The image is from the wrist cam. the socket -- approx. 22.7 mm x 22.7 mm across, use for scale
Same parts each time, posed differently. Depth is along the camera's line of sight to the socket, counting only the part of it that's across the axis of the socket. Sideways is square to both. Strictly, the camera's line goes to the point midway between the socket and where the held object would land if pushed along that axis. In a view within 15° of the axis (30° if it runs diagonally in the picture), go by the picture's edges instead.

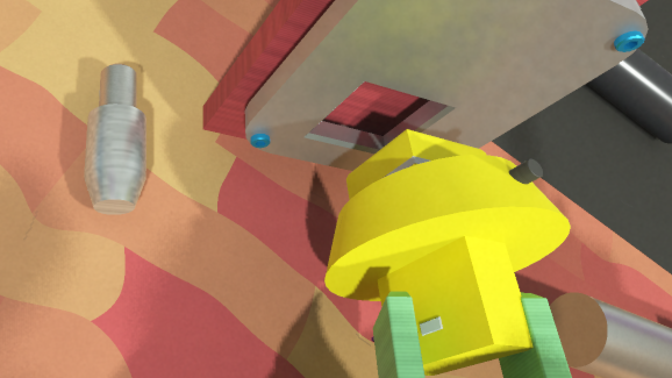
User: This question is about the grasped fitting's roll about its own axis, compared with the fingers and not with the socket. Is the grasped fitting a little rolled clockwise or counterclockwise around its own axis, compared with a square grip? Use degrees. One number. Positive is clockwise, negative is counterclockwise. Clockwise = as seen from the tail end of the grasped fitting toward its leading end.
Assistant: 28
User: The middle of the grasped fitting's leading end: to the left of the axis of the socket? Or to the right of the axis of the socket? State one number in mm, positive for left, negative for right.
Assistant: -6.1
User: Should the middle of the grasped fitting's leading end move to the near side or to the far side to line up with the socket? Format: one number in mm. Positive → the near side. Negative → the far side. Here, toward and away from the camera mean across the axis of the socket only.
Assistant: 3.7
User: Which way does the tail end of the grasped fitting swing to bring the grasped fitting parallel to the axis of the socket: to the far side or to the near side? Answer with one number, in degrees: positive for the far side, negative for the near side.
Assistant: 1
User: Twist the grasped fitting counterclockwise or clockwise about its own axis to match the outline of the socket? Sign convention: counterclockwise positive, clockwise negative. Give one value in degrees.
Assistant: 1
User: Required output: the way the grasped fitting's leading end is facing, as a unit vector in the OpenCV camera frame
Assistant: [-0.04, -0.83, 0.56]
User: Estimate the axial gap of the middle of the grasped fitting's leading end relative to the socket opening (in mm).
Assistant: 9.4

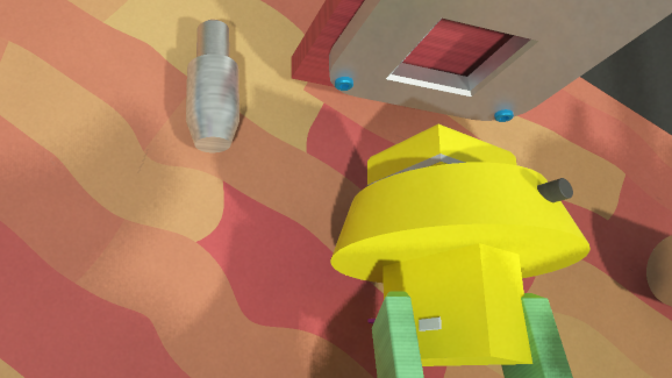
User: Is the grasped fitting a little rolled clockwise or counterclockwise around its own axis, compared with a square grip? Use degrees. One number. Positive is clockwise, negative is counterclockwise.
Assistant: 30
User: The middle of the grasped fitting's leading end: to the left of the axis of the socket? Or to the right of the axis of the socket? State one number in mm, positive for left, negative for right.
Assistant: 7.3
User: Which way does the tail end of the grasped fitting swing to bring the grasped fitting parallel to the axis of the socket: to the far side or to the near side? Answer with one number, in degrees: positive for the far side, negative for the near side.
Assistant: -1
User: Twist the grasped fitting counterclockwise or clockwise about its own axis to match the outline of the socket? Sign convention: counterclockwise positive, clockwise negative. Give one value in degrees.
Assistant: 12
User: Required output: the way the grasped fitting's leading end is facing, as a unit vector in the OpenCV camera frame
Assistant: [0.09, -0.89, 0.45]
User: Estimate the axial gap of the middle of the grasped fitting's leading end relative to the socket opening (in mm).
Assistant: 24.5

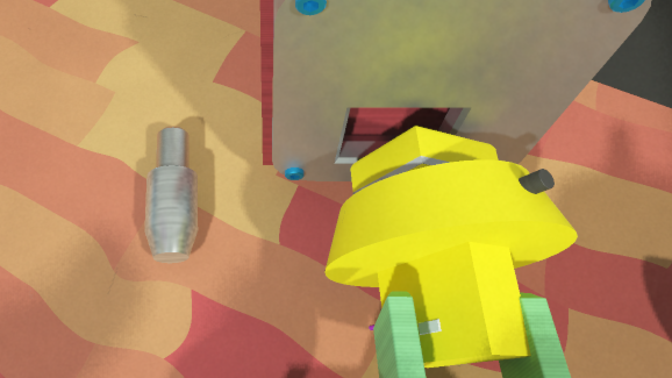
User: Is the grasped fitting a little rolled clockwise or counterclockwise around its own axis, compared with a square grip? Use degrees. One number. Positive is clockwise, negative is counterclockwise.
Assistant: 28
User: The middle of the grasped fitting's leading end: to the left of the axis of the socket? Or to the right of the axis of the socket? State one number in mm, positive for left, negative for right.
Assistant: -4.2
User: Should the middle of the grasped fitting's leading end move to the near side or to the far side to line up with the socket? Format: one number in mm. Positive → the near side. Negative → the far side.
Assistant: 3.4
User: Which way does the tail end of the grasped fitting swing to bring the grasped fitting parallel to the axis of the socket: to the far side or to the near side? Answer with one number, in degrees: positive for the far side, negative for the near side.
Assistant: -4
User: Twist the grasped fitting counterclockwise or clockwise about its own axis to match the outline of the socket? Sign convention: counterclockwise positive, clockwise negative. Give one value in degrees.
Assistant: 28
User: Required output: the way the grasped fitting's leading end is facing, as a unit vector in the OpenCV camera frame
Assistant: [-0.02, -0.89, 0.46]
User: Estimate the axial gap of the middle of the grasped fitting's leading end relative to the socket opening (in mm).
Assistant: 2.9
